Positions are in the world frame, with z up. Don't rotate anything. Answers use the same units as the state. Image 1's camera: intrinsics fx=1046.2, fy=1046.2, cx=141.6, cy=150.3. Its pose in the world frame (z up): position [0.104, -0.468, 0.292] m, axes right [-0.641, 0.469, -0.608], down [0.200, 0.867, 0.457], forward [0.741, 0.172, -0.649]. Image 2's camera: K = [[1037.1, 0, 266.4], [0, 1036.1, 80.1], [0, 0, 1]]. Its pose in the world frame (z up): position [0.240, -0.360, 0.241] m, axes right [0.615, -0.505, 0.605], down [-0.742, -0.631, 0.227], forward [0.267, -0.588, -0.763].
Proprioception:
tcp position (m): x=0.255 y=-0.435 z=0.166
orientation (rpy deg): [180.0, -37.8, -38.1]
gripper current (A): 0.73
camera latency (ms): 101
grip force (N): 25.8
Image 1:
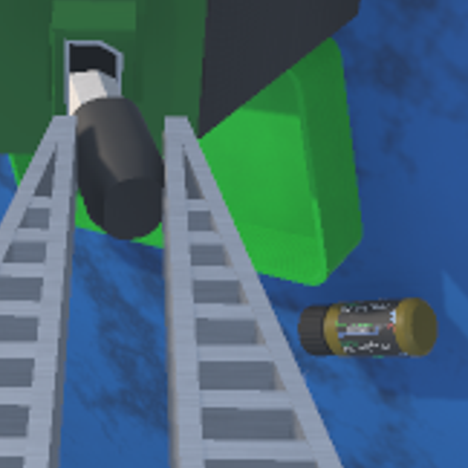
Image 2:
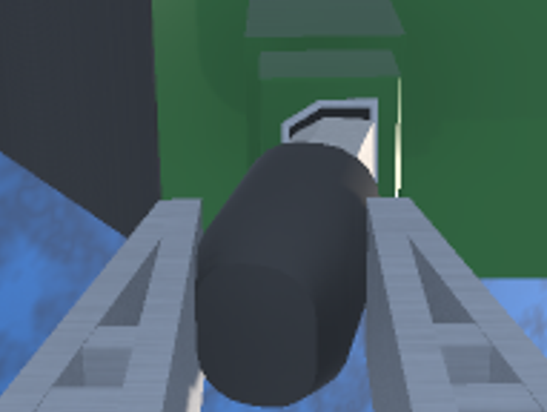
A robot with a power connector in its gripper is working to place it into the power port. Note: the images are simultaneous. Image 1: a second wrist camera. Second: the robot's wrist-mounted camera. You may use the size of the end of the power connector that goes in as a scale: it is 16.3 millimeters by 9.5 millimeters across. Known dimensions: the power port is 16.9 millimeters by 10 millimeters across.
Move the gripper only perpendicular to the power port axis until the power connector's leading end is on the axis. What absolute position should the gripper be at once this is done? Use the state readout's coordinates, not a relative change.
x=0.254 y=-0.436 z=0.166
